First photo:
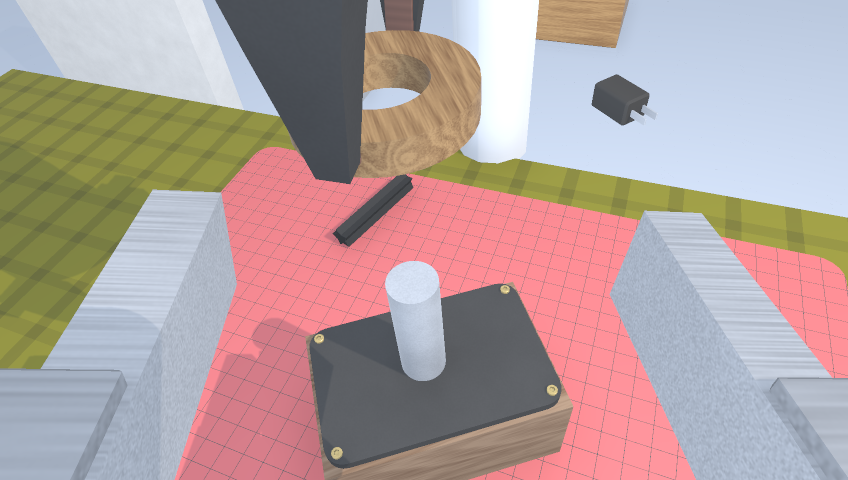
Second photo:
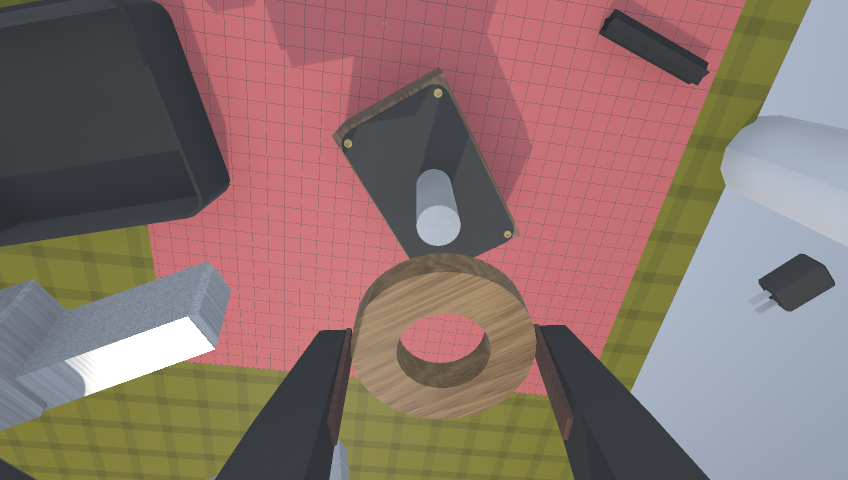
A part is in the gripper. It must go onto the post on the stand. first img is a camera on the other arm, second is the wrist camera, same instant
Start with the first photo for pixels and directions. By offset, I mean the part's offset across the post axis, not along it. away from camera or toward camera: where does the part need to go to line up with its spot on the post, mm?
away from camera, 3 mm

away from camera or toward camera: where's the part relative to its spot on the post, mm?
toward camera, 3 mm

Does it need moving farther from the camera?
Yes.

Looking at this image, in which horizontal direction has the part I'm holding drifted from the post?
To the left.

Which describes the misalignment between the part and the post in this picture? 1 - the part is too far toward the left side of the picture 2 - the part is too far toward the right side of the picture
1
